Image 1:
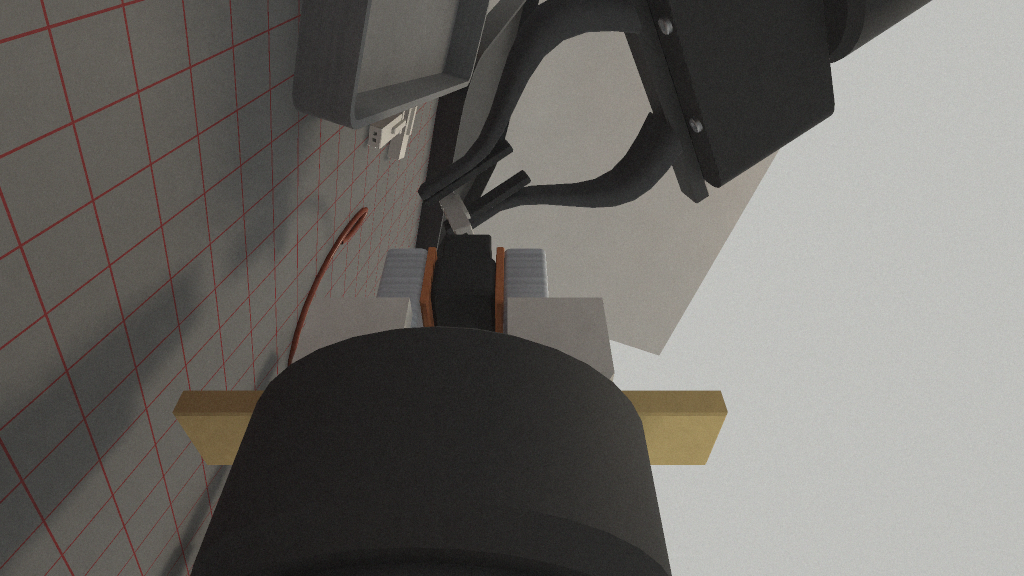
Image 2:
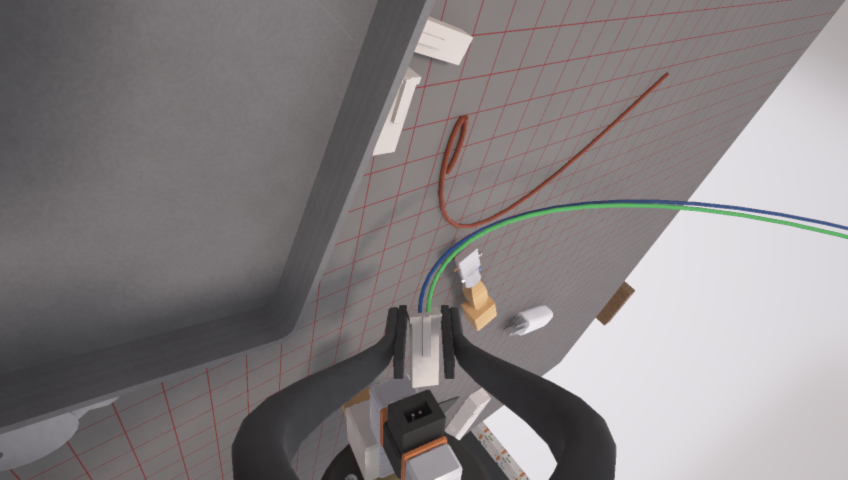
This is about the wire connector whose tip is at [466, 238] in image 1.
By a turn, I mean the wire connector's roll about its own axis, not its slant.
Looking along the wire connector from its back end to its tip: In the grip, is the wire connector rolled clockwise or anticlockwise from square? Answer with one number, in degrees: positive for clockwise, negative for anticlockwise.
-12
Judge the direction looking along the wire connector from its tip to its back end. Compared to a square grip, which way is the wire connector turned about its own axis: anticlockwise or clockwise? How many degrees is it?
clockwise, 12°
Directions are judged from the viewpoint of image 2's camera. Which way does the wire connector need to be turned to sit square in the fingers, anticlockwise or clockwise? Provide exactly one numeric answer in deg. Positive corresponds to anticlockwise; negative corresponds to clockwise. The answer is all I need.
-12
